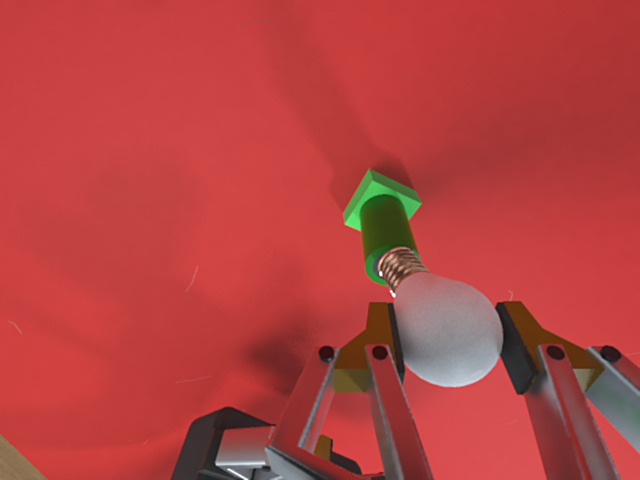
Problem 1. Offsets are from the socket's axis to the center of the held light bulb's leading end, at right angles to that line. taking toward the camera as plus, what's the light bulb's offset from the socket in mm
+4 mm

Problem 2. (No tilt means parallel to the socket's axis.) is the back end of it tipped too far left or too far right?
right

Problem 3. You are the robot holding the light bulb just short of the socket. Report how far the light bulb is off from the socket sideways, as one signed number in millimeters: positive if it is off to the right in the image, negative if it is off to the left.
+2 mm

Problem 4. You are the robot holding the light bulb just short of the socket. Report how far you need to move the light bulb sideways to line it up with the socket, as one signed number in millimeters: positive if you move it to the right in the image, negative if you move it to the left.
-2 mm

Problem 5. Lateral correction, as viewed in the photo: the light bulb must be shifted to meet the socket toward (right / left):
Left
